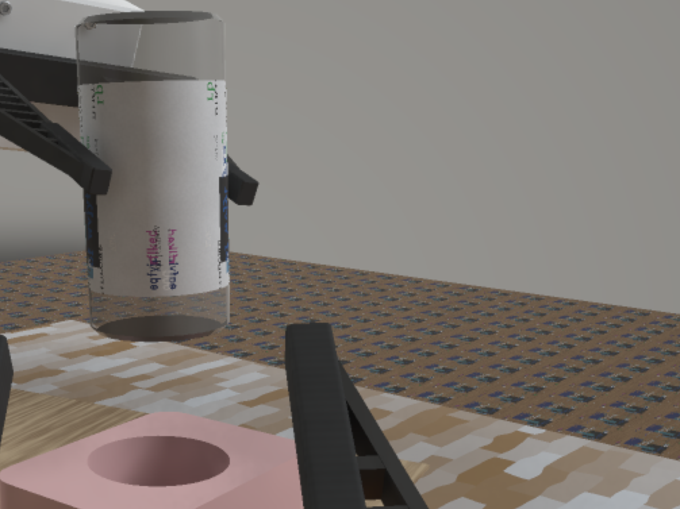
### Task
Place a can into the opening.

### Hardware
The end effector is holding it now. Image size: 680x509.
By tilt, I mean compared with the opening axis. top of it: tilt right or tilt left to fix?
right
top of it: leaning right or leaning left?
left
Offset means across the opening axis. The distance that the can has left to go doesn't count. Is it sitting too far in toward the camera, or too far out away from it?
Too far out away from it
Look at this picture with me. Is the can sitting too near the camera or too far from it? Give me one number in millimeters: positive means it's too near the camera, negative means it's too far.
-6.5 mm
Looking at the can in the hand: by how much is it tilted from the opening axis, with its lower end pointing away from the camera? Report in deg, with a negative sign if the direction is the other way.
-1.0
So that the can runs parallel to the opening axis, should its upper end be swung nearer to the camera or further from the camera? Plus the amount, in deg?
1.0 degrees nearer
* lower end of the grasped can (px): (160, 327)
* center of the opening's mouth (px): (158, 459)
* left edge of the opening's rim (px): (87, 459)
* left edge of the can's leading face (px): (97, 329)
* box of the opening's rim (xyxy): [87, 435, 229, 486]
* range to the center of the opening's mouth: 31.5 cm
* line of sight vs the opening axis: 69.4 degrees
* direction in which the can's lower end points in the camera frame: [0.03, 0.97, 0.23]
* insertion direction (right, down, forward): [0.00, 0.97, 0.25]
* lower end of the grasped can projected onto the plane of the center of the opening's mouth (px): (160, 452)
